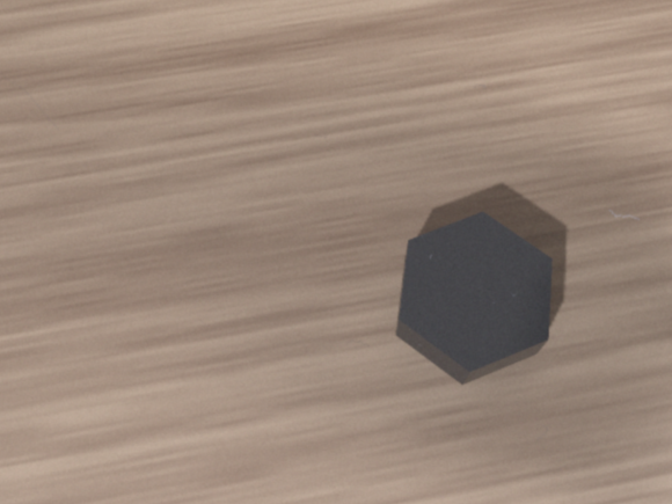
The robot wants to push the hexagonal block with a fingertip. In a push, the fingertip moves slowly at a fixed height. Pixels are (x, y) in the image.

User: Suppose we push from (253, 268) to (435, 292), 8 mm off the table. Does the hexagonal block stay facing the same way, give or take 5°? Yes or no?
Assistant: Yes
